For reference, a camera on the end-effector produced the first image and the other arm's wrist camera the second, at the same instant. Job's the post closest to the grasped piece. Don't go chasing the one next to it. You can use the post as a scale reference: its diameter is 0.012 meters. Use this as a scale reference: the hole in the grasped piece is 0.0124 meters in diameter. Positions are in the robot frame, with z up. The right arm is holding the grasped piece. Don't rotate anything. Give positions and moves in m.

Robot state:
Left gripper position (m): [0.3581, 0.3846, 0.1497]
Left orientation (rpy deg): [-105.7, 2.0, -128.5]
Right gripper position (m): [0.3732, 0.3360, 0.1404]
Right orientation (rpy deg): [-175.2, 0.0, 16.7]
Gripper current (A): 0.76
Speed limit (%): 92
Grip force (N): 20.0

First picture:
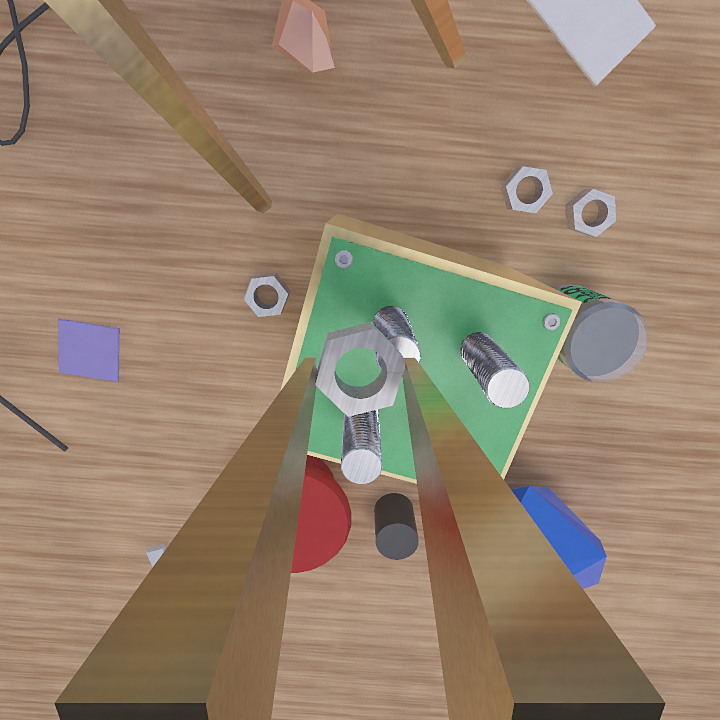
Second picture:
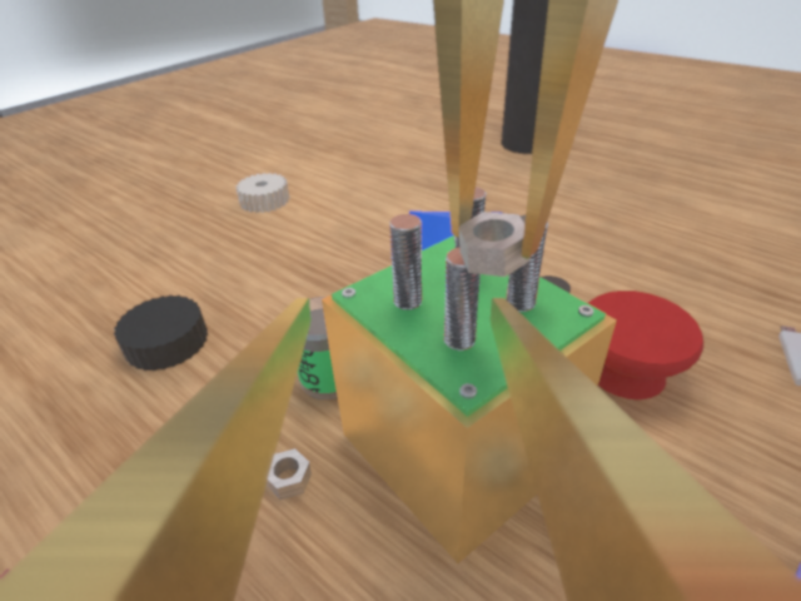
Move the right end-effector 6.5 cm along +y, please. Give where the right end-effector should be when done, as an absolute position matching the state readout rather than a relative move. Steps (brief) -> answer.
Now at [0.3732, 0.3360, 0.1404]
Move by [0.0000, 0.0650, 0.0000]
x: 0.3732 + 0.0000 = 0.3732
y: 0.3360 + 0.0650 = 0.4010
z: 0.1404 + 0.0000 = 0.1404
=> [0.3732, 0.4010, 0.1404]
